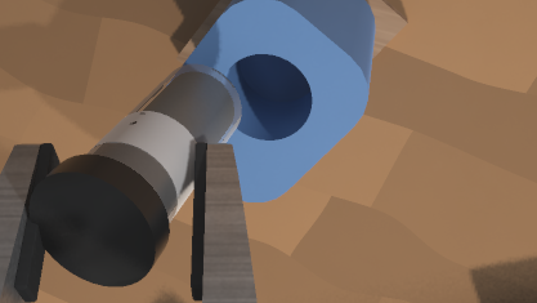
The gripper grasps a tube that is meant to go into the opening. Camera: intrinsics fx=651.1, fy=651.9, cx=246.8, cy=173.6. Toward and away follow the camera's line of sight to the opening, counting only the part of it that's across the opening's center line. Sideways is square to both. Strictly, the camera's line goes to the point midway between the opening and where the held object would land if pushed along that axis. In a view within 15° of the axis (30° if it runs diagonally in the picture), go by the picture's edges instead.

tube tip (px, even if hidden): [202, 102]
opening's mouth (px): [265, 98]
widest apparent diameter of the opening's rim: 94 px
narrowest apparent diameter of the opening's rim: 84 px
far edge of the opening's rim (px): [245, 134]
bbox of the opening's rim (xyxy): [219, 54, 312, 140]
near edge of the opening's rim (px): [286, 60]
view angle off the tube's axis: 33.9°
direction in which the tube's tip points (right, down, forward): [0.31, -0.51, 0.80]
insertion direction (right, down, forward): [0.20, -0.51, 0.84]
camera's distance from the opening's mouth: 15.3 cm
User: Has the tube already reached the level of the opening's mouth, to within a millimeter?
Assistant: no
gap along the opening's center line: 6 mm
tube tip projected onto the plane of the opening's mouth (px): [209, 91]
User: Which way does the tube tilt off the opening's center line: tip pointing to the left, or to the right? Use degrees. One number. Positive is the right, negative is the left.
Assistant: +5.4
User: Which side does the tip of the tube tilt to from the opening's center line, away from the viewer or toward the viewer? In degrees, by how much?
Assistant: toward, 3.9°
